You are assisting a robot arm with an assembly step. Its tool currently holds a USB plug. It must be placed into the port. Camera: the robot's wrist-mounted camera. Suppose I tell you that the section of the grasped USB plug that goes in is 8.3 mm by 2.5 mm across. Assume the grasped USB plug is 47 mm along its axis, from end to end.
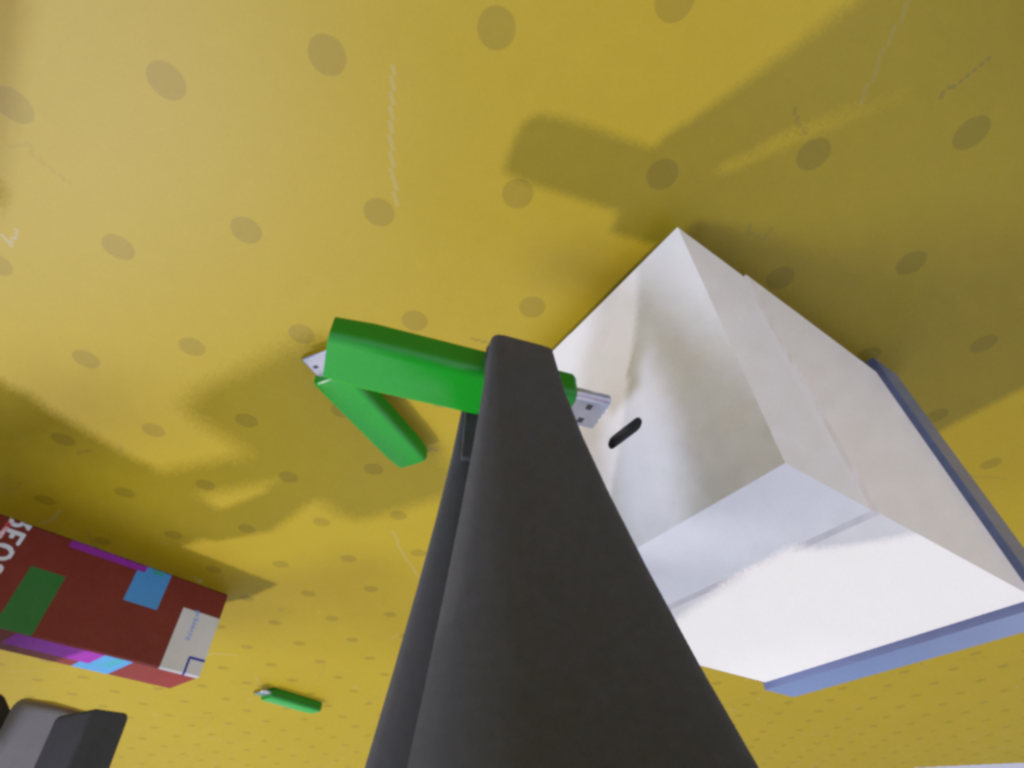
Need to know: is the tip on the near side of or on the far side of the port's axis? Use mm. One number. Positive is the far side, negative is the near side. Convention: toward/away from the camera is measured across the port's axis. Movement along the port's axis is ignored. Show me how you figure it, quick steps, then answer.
Tip at [601, 412], port at [624, 433]
Gap along the axis ≈ 5.1 mm
Pushed straight in, it lands at [622, 422]
Its miss has a component of 6.6 px to the far side
Scale that way ≈ 3.46 px/mm
Offset = 6.6 / 3.46 = 1.9 mm
=> 1.9

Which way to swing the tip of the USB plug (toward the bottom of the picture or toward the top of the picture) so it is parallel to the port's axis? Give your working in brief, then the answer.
Tip at [601, 412]
30 mm back along its center line: [435, 372]
If it were straight, that would be at [455, 340]
The difference has a component of 38.6 px toward the bottom of the picture
At about 6.28 px/mm, that's 38.6 / 6.28 = 6.1 mm
Its rear end leans asin(6.1 / 30) = 12° that way, so its tip points toward the top of the picture
=> down

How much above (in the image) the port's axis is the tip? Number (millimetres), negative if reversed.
1.5

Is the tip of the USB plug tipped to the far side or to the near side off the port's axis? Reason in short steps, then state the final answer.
If it were straight, the USB plug would be seen about 55° from end-on
It's seen about 67° from end-on
Its rear end leans 67 - 55 = 12° to the far side, so its tip points to the near side
=> near side

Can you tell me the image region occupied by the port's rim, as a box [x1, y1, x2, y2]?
[608, 417, 641, 449]

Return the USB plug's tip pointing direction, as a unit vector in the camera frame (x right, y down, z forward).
[0.95, 0.23, 0.23]

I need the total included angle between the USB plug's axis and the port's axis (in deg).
16
